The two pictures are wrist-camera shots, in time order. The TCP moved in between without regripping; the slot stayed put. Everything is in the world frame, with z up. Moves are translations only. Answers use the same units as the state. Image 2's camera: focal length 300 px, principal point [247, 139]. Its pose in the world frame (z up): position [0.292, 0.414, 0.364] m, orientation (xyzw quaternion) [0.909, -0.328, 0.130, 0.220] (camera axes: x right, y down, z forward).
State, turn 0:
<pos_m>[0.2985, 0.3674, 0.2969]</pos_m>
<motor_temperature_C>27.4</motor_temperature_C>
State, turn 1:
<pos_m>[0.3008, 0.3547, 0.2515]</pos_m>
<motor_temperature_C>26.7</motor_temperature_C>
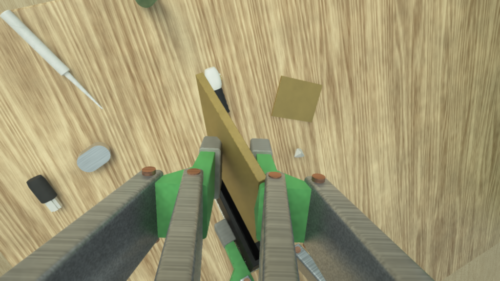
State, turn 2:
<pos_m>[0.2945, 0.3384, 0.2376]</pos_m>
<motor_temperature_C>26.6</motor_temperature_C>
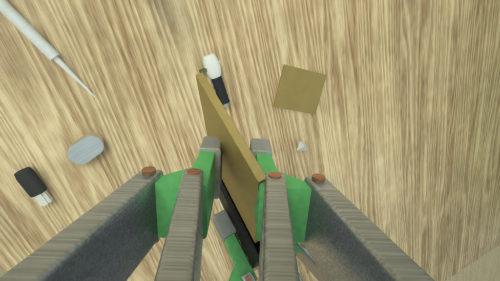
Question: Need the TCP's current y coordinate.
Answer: 0.3384

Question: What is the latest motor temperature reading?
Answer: 26.6 C
